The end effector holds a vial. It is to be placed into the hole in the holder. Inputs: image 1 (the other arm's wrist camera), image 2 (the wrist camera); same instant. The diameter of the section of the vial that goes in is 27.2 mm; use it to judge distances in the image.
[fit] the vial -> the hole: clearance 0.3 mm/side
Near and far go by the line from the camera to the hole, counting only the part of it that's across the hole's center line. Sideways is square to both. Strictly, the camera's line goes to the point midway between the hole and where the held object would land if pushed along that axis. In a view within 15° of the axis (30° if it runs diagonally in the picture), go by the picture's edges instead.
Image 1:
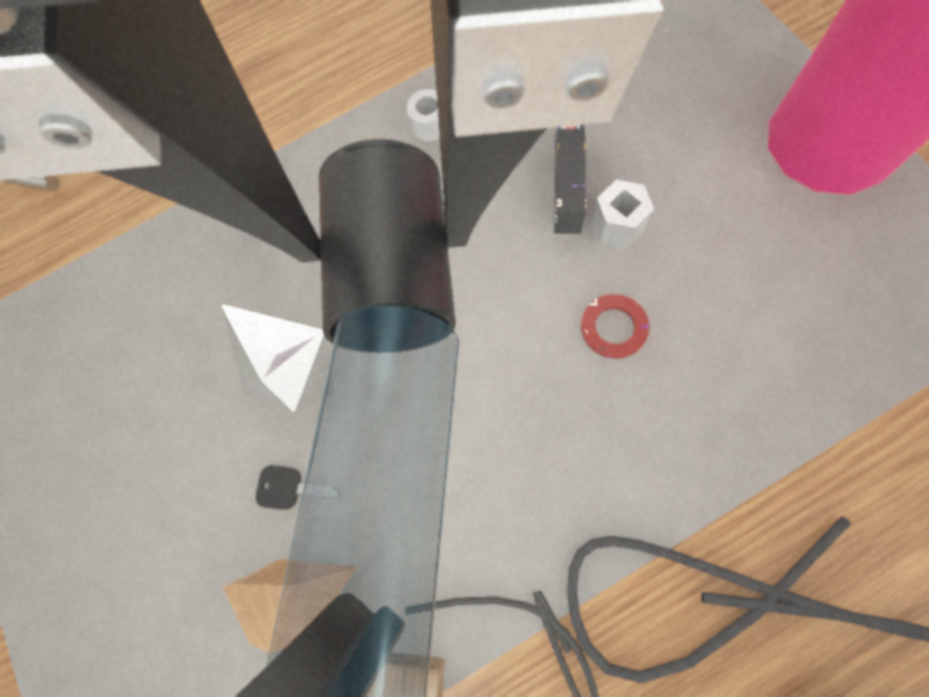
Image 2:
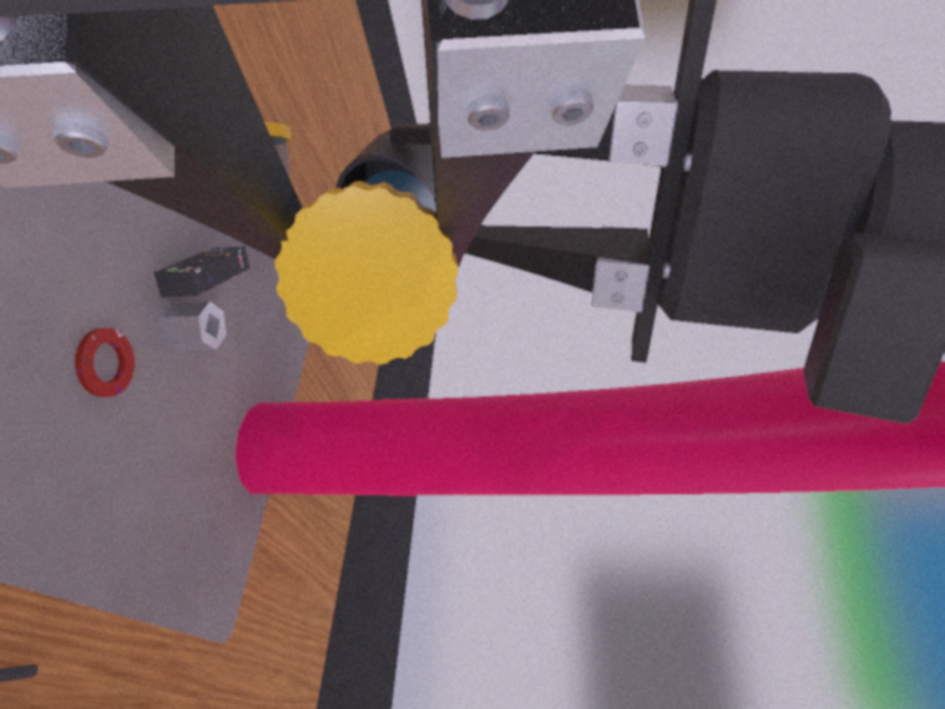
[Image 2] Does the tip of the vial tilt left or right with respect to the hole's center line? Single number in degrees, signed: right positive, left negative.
-1

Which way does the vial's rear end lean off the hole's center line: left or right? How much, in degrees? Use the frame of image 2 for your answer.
Right, 1°

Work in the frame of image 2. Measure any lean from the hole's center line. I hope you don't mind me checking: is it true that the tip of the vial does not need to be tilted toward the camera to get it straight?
No

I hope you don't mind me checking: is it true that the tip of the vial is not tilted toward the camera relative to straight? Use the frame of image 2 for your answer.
Yes

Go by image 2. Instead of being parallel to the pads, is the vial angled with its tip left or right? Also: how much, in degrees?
Right, 1°

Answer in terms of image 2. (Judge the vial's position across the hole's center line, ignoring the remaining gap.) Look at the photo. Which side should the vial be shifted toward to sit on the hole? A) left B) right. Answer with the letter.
A

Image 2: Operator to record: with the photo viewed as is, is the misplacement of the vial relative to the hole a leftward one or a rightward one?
Rightward
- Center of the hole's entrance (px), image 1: [390, 331]
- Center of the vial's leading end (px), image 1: [399, 334]
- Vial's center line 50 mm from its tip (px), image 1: [363, 574]
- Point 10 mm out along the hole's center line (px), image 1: [393, 372]
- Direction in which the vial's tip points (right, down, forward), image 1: [0.08, -0.89, 0.45]
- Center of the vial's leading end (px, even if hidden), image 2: [394, 213]
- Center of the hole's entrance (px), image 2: [380, 203]
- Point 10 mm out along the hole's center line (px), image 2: [373, 213]
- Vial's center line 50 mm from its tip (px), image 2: [383, 242]
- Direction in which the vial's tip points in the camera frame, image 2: [-0.07, -0.37, 0.93]
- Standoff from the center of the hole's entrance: 2.9 mm
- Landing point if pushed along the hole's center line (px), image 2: [396, 210]
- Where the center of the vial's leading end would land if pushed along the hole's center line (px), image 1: [398, 322]

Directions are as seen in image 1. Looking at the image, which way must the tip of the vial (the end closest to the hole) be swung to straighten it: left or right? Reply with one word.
left
